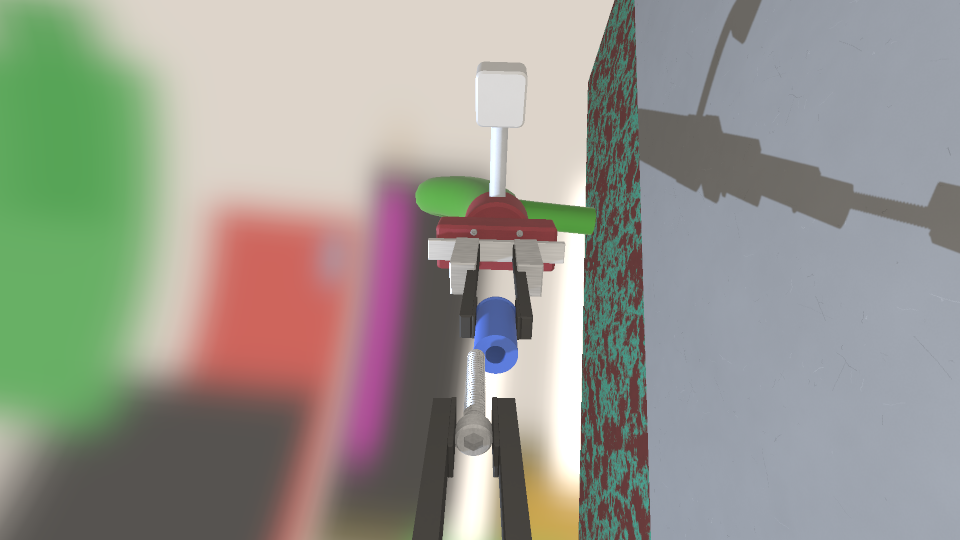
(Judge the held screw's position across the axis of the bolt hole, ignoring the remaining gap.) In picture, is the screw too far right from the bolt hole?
No

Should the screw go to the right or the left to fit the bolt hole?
It should go to the right.

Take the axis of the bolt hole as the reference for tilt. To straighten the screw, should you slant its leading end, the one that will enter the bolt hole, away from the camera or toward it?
toward

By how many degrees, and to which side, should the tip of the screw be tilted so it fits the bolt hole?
2° to the right

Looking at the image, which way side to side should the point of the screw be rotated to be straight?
Right

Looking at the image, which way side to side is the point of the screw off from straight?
Left
